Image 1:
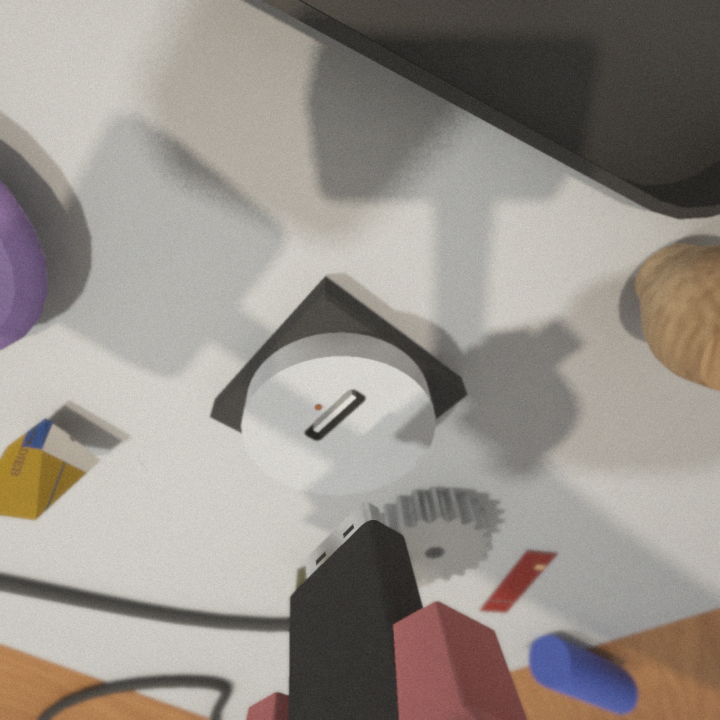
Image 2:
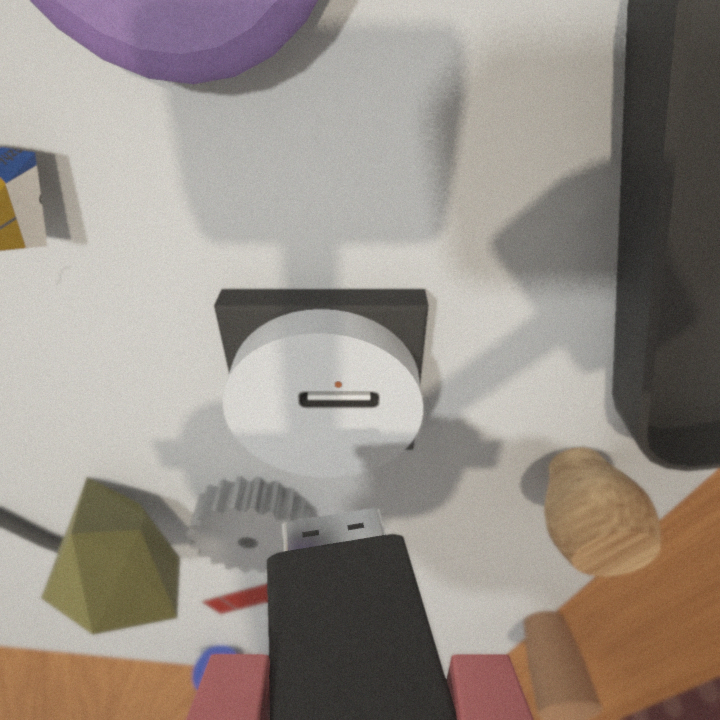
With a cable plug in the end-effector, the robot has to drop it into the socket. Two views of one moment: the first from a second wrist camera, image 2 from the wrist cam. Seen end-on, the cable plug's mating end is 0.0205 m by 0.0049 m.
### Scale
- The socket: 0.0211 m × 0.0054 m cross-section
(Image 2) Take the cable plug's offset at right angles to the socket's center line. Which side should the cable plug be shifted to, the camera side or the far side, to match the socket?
The camera side, 2 mm.

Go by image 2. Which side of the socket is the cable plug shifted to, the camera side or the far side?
The far side, 2 mm.

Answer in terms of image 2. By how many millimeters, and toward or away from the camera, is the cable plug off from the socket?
2 mm away from the camera.

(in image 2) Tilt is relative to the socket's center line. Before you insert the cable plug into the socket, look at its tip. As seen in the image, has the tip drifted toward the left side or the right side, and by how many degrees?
The left side, 10.1 degrees

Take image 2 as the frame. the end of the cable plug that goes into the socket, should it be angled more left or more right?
right

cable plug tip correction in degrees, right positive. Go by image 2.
10.1

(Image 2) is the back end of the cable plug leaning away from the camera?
no
